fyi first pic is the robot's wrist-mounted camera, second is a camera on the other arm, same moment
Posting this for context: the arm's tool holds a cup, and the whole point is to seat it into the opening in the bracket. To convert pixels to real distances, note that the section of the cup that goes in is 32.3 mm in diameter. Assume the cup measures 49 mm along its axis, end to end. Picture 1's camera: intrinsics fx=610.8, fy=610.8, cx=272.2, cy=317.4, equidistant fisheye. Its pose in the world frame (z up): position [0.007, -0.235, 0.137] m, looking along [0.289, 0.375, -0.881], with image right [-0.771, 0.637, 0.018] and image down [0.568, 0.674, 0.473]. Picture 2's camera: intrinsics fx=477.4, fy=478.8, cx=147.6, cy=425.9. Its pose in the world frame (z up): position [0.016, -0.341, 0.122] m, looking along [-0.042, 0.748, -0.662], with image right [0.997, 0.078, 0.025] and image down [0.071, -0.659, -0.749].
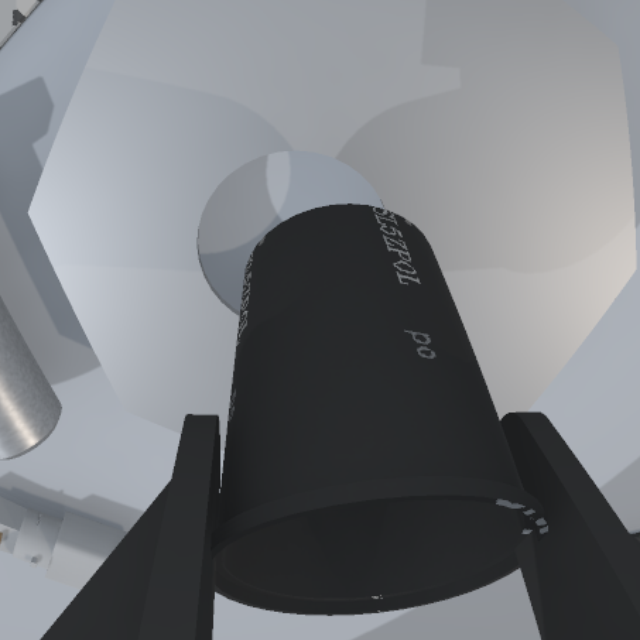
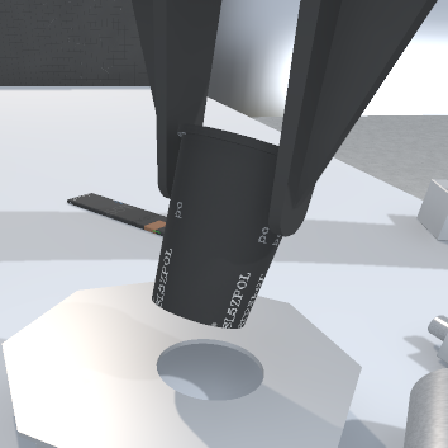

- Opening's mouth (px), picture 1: [294, 246]
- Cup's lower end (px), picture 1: [341, 281]
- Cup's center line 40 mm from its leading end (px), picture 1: [369, 502]
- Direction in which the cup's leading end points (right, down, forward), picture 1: [-0.02, -0.74, 0.68]
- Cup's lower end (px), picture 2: [198, 311]
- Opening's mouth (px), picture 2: [210, 367]
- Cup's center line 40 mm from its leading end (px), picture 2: [237, 181]
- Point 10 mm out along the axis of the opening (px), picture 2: [213, 343]
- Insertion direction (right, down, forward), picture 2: [-0.03, 0.75, 0.66]
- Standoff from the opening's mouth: 20.1 mm
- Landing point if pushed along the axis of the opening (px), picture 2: [192, 361]
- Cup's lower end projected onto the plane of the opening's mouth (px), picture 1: [328, 238]

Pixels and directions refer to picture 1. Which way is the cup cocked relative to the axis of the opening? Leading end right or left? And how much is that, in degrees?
Right, 4°

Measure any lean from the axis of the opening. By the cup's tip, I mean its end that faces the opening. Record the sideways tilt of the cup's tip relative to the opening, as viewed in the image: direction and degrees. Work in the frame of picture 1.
Right, 4°

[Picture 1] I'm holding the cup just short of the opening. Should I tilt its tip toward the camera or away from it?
Away from the camera.

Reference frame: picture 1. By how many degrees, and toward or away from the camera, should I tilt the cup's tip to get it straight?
19 degrees, away from the camera.

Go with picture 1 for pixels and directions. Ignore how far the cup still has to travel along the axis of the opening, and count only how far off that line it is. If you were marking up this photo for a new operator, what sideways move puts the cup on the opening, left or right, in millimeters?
Left, 6.9 mm

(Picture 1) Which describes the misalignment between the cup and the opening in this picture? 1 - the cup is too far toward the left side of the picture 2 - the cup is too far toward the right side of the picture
2

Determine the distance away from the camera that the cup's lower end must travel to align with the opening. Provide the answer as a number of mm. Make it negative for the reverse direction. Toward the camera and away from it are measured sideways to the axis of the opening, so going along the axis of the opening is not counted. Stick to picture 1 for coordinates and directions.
0.1
